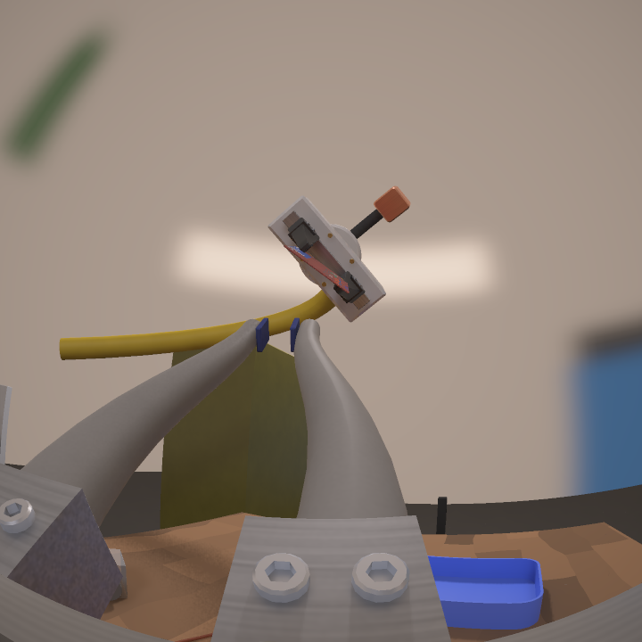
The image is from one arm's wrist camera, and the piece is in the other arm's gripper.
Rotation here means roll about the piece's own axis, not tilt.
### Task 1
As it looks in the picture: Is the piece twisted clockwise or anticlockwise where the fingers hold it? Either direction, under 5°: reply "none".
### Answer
anticlockwise

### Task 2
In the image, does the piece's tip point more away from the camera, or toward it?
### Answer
toward
